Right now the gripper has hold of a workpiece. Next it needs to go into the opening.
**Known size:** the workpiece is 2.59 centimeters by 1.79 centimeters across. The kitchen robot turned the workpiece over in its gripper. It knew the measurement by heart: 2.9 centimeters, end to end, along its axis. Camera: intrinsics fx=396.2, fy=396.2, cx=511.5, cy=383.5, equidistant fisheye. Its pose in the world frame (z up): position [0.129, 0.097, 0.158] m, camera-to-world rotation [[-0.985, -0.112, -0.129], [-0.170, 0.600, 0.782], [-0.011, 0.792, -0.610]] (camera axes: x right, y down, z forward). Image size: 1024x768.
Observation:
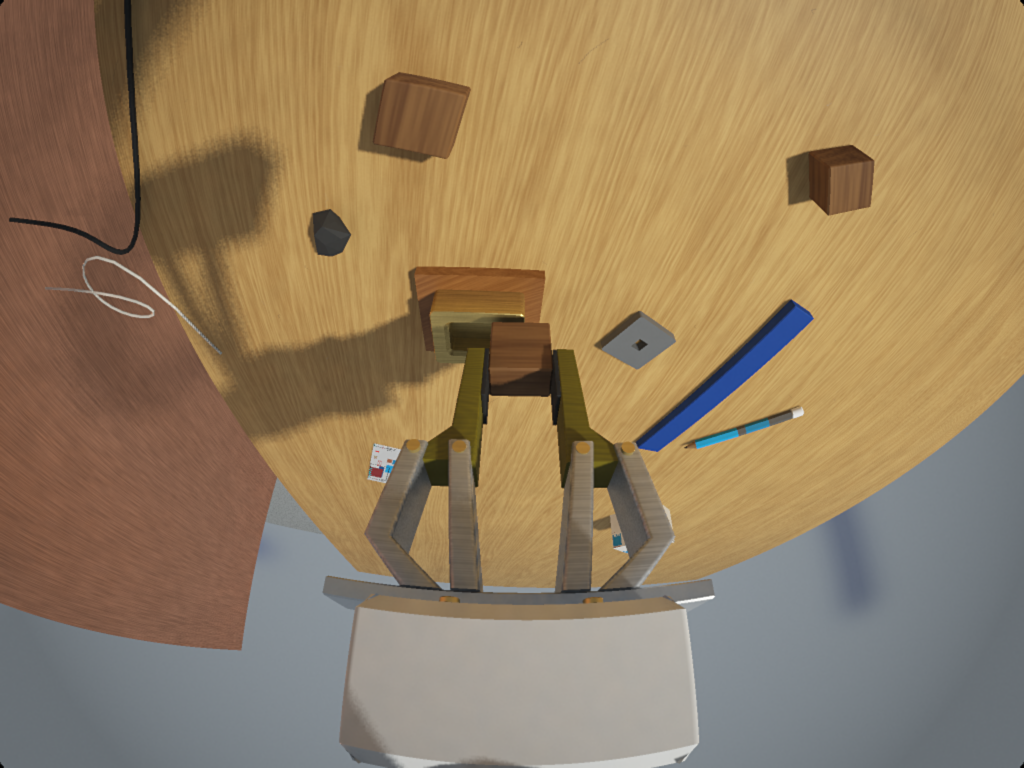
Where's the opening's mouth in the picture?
(477, 340)
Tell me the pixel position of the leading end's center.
(520, 336)
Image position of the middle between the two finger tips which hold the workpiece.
(520, 364)
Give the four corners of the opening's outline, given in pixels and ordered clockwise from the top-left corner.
(447, 325), (506, 327), (505, 355), (450, 353)
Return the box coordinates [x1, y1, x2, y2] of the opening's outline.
[447, 325, 506, 355]
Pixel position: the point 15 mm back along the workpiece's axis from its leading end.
(520, 359)
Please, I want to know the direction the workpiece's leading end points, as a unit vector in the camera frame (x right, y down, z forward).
[0.02, -0.77, 0.64]
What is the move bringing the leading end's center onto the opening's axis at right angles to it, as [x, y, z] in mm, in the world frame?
[18.9, 13.7, 0.0]
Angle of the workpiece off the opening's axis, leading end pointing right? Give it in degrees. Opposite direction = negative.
0
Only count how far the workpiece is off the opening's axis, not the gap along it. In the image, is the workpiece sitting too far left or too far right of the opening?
Right
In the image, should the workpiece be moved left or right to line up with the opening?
Left
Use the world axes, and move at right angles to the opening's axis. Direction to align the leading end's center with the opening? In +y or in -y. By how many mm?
13.7 mm +y
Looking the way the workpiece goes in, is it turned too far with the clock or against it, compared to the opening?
Against it
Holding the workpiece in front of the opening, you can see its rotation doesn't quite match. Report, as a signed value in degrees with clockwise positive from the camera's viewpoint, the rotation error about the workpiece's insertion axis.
-3 degrees
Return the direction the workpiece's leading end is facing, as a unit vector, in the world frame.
[-0.01, 0.04, -1.00]
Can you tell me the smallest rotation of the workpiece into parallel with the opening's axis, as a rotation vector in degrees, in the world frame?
[-2, -1, 0]
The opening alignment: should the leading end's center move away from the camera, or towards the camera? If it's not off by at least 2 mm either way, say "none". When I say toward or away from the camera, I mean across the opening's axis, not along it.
away
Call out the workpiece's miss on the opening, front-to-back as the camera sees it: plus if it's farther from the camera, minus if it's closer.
-11.5 mm
